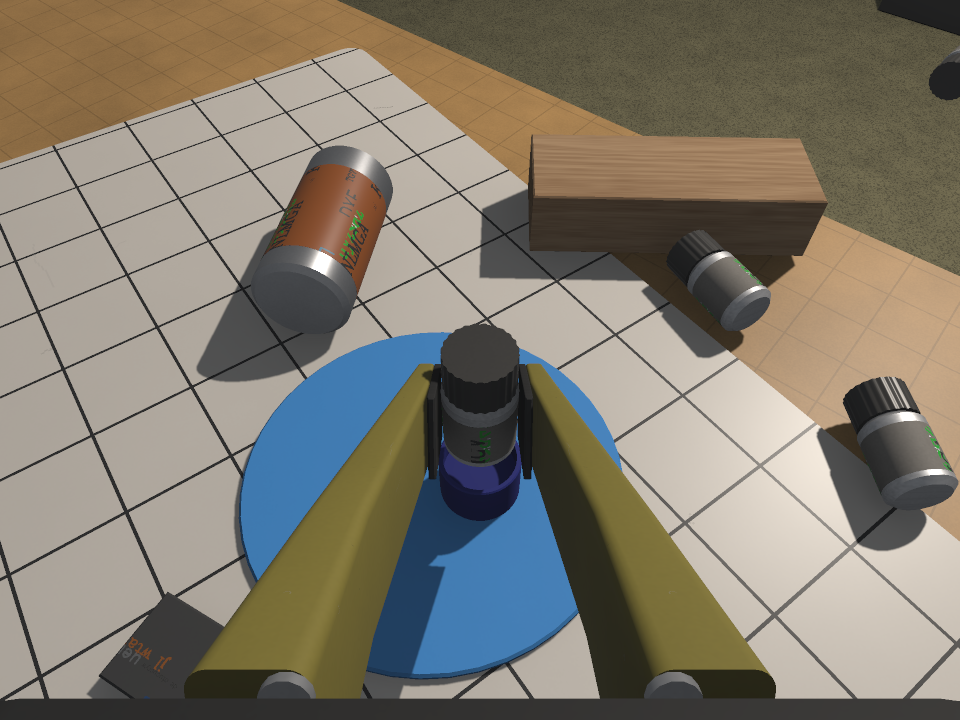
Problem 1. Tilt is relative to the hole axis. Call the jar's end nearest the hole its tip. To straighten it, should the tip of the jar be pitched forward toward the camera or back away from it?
The tip should be pitched back away from the camera.
